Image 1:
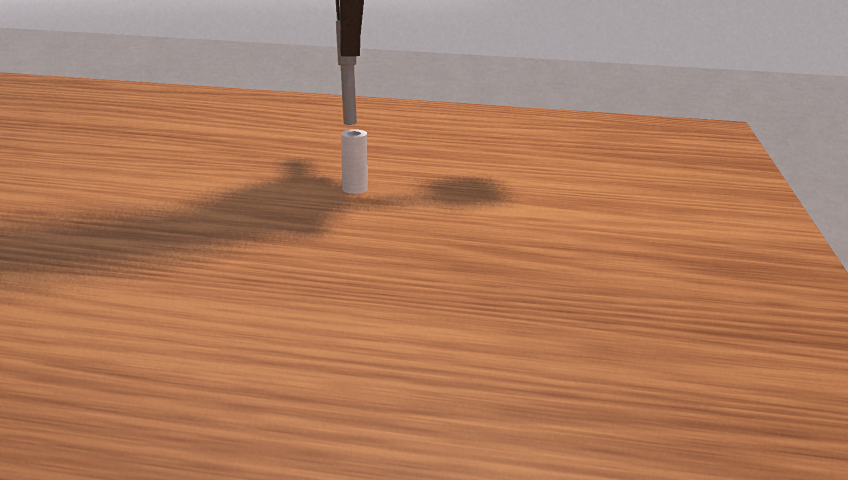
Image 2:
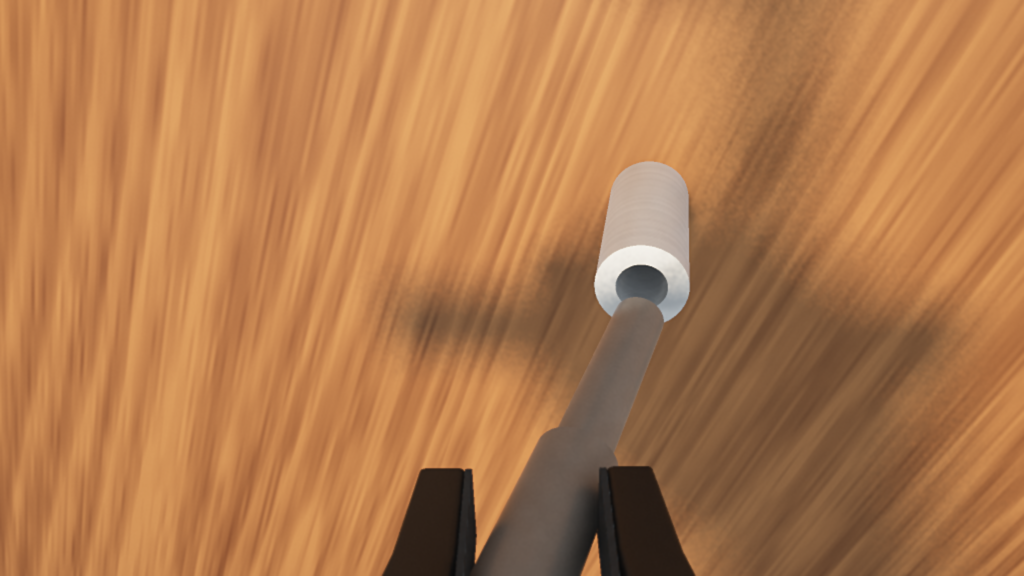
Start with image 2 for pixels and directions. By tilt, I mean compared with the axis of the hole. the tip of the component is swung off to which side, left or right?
right
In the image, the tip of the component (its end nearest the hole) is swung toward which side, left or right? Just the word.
right
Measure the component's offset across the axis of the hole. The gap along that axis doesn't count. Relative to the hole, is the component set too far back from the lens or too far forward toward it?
Too far back from the lens, 2.8 mm.
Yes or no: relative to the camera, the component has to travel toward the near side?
Yes
